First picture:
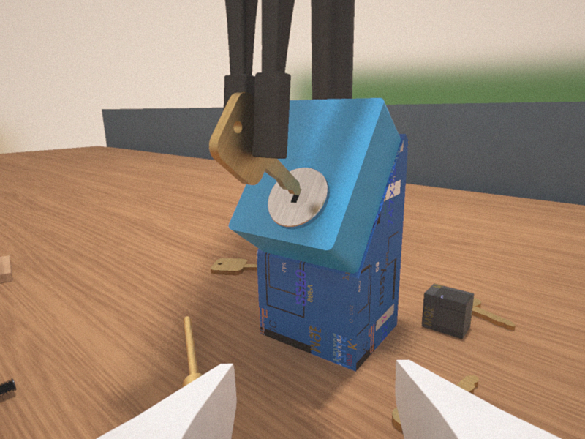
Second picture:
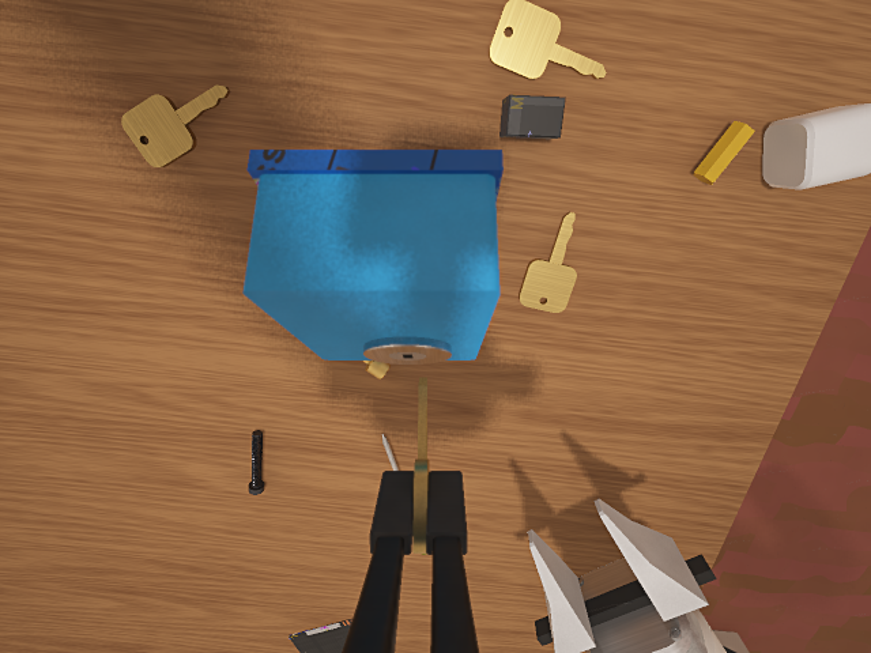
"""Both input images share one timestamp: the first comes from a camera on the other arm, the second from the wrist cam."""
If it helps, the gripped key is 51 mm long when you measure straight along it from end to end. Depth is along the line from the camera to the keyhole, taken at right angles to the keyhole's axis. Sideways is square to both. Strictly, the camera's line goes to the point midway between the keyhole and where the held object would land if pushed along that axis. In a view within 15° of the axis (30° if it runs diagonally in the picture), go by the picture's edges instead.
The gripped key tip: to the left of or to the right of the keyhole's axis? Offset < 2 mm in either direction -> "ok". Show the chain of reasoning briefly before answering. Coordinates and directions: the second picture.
Tip at [423, 378], keyhole at [407, 356]
Gap along the axis ≈ 7.1 mm
Pushed straight in, it lands at [423, 357]
Its miss has a component of 15.8 px right
Scale that way ≈ 2.96 px/mm
Offset = 15.8 / 2.96 = 5.3 mm
=> right
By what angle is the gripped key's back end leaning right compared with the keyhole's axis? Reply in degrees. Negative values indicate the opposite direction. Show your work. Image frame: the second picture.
Tip at [423, 378]
50 mm back along its center line: [421, 543]
If it were straight, that would be at [421, 543]
The difference has a component of 0.0 px left
At about 3.33 px/mm, that's 0.0 / 3.33 = 0.0 mm
Its back end leans asin(0.0 / 50) = 0° that way
=> 0
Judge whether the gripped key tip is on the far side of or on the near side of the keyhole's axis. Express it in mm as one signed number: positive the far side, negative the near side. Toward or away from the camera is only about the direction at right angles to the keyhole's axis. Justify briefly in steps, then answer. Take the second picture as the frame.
The second picture: tip at [423, 378], keyhole at [407, 356]
The first picture: tip at [297, 192], keyhole at [296, 195]
Let g be the gap along the axis, d the offset away from the second picture's camera, and s the offset to the right in the second picture
s ≈ 5.3 mm
In the second picture it looks 7.2 mm out along the axis: 0.98 g + 0.21 d = 7.2
In the first picture it looks 1.3 mm across the axis (right is positive): -0.89 d + 0.46 s = 1.3
Solving: g = 7.1 mm, d = 1.3 mm
=> 1.3
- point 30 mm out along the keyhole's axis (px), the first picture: [260, 159]
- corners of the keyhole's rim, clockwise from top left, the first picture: [295, 188], [301, 189], [296, 203], [290, 202]
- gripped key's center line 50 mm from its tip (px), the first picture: [226, 119]
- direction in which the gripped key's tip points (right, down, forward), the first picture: [0.47, 0.42, 0.78]
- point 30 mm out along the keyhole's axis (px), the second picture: [405, 449]
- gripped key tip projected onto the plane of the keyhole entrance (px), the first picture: [304, 200]
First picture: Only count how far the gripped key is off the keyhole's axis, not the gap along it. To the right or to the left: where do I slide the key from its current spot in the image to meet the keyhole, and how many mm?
To the left, 1.4 mm
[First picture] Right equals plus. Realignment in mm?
-1.4 mm
